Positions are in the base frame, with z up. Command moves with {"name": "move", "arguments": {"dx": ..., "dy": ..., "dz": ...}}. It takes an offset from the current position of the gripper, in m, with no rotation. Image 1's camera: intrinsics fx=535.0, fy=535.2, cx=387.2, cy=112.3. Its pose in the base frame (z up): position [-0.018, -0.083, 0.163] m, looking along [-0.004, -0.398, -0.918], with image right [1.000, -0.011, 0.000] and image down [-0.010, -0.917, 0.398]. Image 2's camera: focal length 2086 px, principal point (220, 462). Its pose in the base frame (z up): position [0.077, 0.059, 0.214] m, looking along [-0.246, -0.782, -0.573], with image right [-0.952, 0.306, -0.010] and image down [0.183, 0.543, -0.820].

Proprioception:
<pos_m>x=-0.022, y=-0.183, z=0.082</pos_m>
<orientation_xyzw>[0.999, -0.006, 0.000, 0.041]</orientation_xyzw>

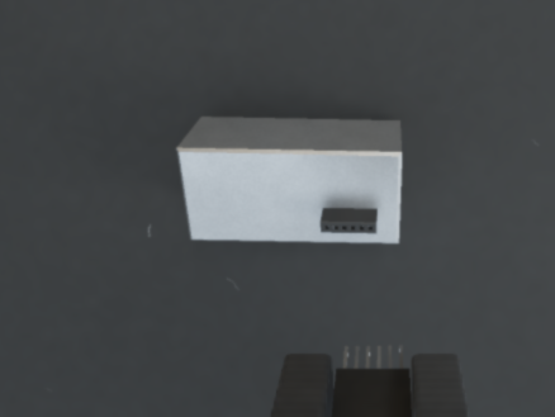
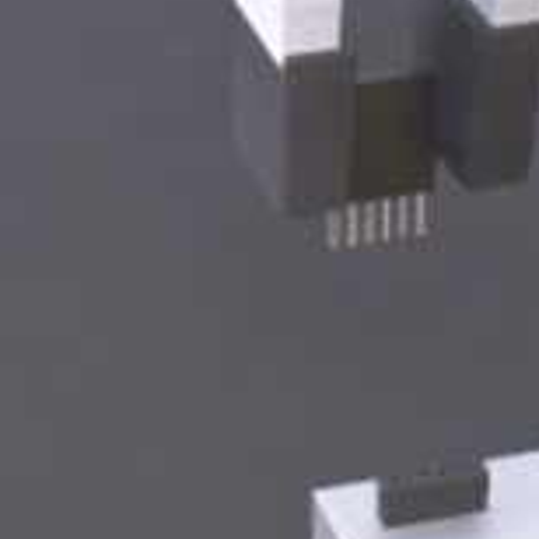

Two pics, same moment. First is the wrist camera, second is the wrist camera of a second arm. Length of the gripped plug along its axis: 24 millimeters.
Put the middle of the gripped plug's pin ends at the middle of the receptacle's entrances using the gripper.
{"name": "move", "arguments": {"dx": -0.008, "dy": 0.006, "dz": -0.038}}
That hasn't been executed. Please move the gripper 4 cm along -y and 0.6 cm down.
{"name": "move", "arguments": {"dx": 0.000, "dy": -0.040, "dz": -0.006}}
